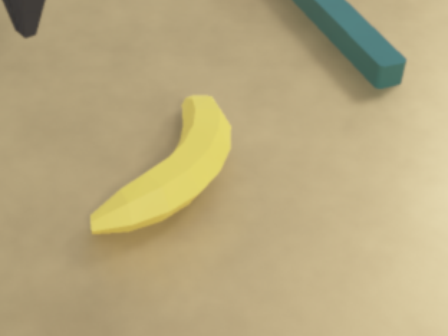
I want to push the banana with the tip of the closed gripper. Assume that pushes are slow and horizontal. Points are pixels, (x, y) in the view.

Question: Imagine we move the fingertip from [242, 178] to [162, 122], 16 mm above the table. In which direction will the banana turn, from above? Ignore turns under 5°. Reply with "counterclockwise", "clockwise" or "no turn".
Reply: counterclockwise
